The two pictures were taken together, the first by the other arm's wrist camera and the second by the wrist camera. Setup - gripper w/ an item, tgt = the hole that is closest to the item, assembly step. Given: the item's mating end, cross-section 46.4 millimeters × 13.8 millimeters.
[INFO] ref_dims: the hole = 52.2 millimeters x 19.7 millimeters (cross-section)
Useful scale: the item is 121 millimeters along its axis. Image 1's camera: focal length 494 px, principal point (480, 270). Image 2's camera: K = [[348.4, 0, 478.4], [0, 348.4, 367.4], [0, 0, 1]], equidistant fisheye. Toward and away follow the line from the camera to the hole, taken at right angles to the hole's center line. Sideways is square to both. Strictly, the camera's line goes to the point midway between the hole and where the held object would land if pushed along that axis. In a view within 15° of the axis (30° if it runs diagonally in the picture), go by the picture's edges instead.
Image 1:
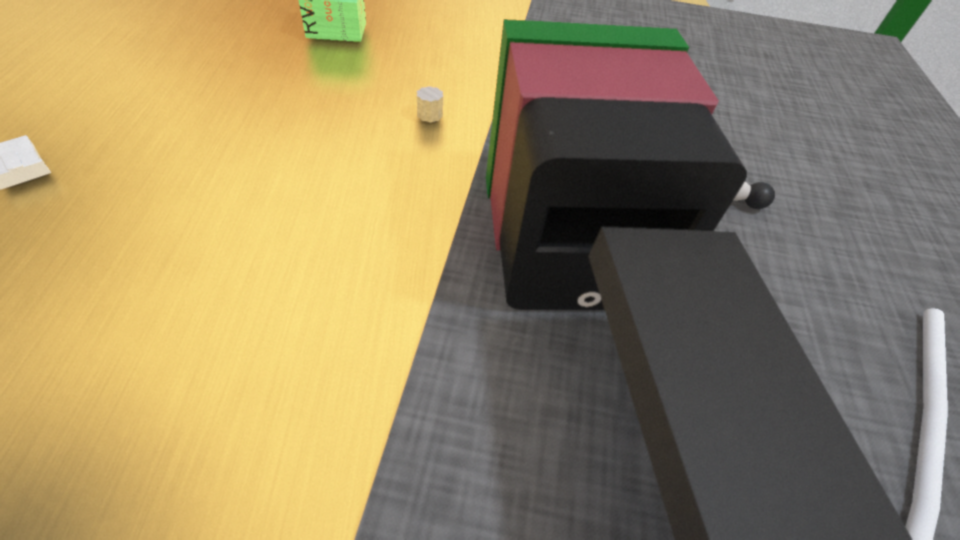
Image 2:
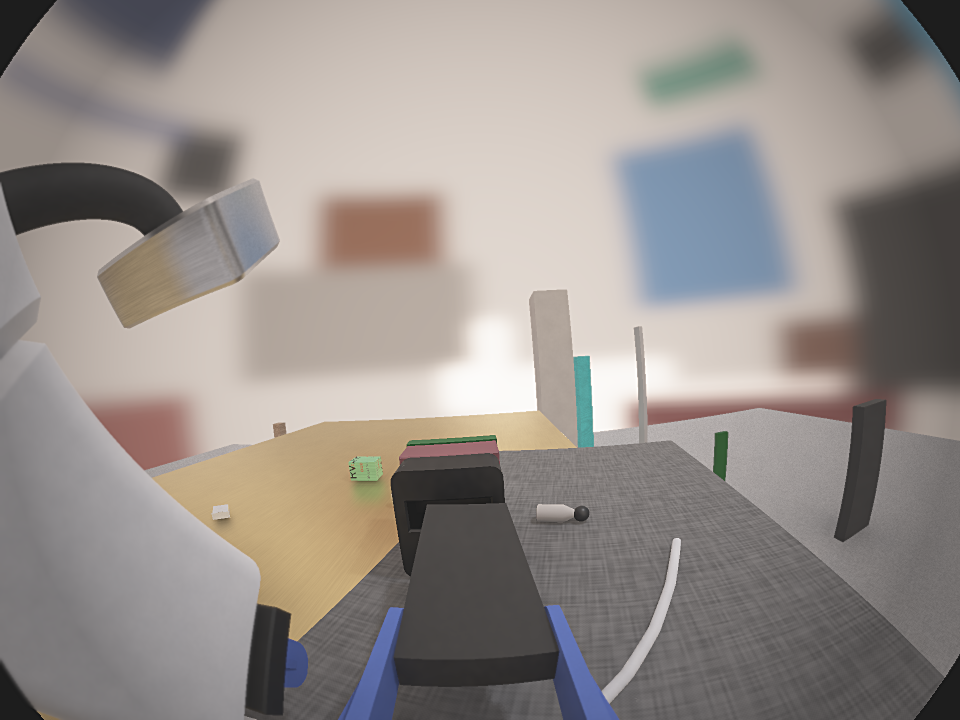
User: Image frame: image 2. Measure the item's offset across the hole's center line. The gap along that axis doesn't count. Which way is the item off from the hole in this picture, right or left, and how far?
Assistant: Right, 10.4 mm
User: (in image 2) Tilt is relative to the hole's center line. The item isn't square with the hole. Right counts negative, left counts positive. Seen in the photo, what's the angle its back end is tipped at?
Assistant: -2°
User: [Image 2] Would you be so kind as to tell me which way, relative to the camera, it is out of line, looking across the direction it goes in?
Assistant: Toward the camera
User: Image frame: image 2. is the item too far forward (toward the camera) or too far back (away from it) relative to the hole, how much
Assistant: too far forward, 5.7 mm
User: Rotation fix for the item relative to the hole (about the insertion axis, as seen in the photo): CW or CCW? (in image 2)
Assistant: CCW
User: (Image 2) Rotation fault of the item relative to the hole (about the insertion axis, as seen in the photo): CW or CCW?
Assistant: CW
